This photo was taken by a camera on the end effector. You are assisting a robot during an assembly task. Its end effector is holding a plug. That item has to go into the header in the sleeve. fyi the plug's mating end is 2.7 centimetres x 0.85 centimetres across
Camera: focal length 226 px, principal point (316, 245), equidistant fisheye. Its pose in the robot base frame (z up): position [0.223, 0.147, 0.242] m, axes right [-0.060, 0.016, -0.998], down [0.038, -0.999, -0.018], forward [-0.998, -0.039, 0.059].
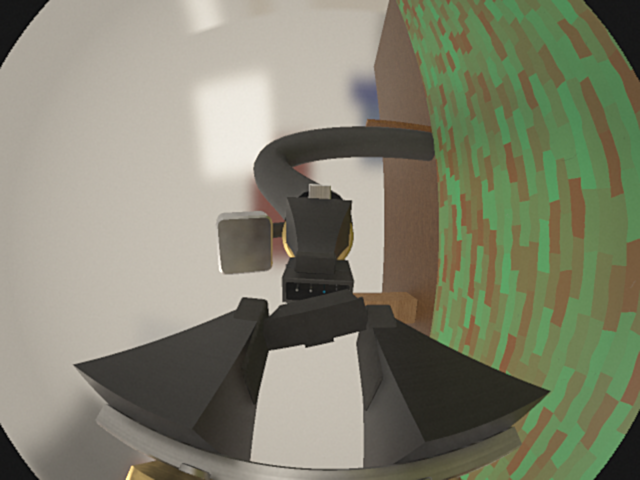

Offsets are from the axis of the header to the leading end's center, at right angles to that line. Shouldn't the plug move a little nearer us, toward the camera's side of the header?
No
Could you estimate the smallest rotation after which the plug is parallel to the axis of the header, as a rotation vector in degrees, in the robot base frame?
[-1, -1, -21]
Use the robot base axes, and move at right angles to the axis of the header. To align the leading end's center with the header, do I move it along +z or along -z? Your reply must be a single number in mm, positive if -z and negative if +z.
0
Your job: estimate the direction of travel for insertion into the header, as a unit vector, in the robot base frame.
[-0.97, 0.25, 0.03]
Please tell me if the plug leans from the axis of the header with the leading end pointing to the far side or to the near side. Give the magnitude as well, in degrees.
21° to the far side
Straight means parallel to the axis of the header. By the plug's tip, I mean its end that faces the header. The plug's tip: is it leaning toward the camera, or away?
away
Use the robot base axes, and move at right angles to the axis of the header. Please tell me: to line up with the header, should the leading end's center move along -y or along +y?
-y
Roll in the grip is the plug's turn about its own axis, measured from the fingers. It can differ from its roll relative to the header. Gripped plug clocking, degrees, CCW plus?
+17°
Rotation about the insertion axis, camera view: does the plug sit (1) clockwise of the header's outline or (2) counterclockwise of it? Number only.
2
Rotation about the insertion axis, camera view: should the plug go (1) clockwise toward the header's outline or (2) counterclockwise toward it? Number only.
1
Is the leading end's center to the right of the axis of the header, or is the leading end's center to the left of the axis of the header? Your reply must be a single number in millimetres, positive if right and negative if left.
0
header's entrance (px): (317, 292)
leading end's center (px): (316, 308)
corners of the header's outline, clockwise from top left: (285, 281), (350, 285), (347, 303), (285, 299)
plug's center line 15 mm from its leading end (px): (315, 317)
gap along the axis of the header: 14 mm
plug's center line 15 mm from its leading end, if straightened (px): (314, 333)
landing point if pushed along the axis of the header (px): (317, 290)
